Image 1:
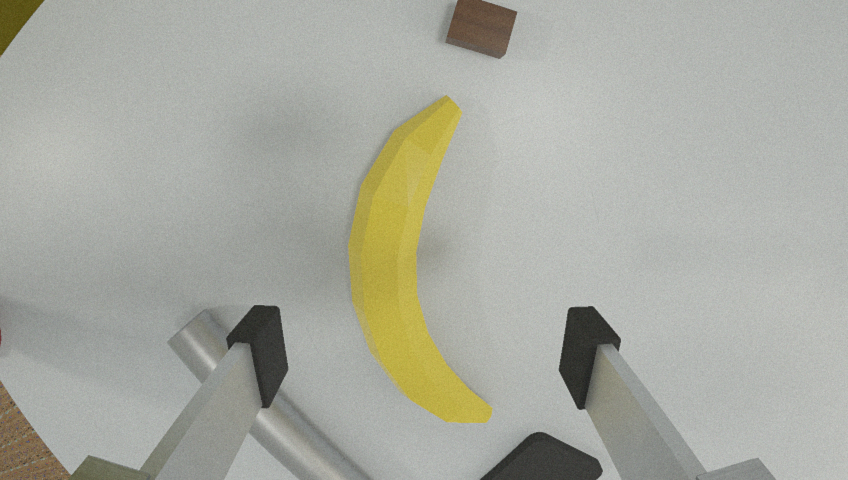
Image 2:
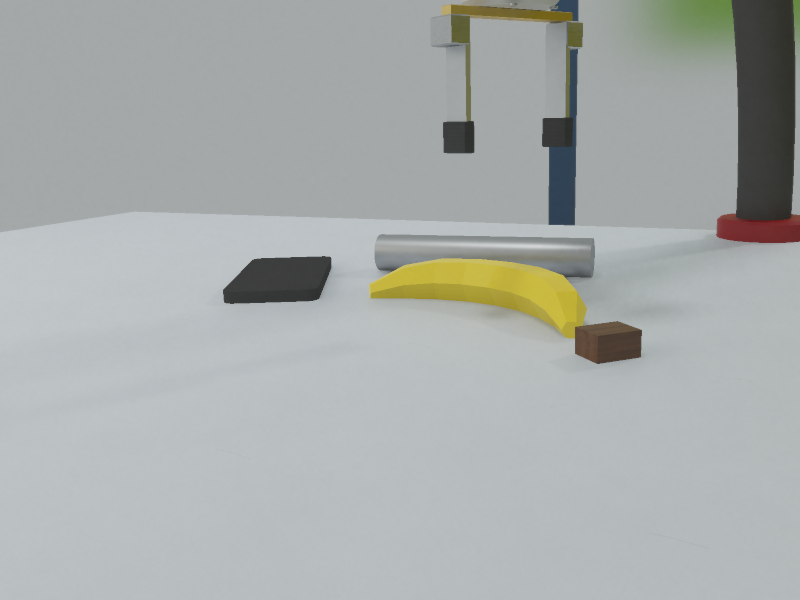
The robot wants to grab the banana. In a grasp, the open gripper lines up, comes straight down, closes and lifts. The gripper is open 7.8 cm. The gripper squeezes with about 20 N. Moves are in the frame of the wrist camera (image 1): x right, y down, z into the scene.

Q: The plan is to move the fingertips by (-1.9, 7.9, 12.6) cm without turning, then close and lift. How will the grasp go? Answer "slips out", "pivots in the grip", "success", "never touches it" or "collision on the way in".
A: collision on the way in

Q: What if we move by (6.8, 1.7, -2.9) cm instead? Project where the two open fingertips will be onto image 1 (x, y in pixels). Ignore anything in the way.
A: (557, 441) and (796, 395)

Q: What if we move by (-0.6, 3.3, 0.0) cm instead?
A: (273, 440) and (534, 445)

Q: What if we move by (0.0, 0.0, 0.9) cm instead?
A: (294, 332) and (552, 333)

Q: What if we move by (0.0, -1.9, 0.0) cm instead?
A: (282, 272) and (564, 273)
